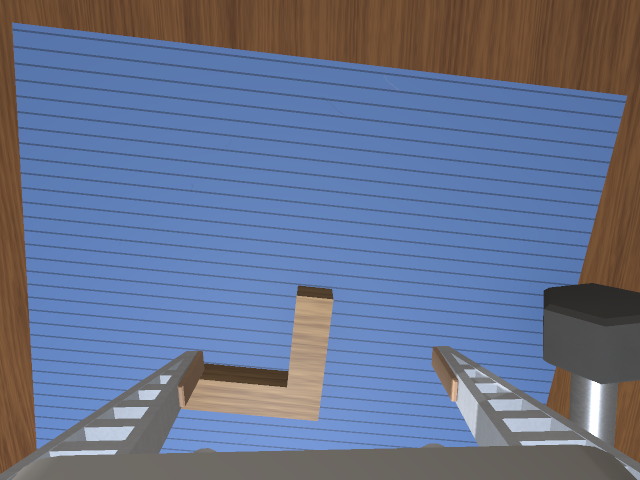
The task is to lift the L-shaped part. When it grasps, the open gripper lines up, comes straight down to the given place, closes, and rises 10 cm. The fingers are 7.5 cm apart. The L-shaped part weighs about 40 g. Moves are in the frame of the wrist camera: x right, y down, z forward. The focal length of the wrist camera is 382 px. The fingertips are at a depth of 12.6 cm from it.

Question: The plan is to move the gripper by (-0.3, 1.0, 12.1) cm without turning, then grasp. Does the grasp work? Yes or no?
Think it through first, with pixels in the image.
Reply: Open fingertips: (256, 316) and (372, 314)
Their height above the table: 0.9 cm
Way in: clear.
The fingers overlap it by 1.0 cm from their tips.
Width at the pads: 2.3 cm
Once gripped, the pads press on it about 10° from head-on.
Weight: about 40 g
Center of mass: (275, 369), 4.5 cm horizontally from the middle of where it's gripped
The pads can hold that.
Answer: Yes

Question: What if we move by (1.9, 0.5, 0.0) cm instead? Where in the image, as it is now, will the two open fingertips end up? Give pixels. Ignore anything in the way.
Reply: (260, 376) and (488, 371)

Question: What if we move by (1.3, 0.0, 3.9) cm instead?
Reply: (262, 331) and (436, 328)

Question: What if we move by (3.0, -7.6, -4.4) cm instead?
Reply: (282, 68) and (631, 63)

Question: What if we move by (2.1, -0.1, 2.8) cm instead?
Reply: (277, 334) and (463, 331)
